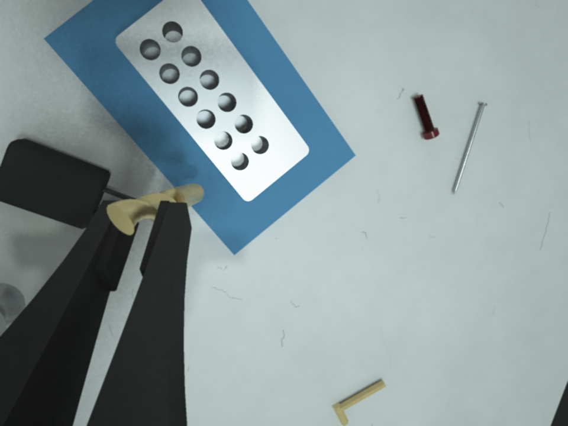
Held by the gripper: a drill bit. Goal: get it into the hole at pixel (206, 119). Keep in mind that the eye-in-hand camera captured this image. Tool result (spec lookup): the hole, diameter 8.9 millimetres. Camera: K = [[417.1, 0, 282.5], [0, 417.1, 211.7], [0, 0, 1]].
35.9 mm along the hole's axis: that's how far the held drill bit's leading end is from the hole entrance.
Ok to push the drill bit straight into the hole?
No. Tilt the drill bit's back end 11.6 deg right and 4.9 deg down in the image, pivoting on its leading end. Shift the drill bit 6.8 mm right and 28.9 mm up in the image. Then guide it straight in.
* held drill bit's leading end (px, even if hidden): [194, 193]
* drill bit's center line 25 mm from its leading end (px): [179, 198]
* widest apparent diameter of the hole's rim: 20 px
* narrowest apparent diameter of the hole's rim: 19 px
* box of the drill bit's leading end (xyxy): [186, 185, 202, 200]
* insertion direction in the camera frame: [-0.21, -0.20, 0.96]
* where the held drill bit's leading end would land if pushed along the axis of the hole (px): [193, 181]
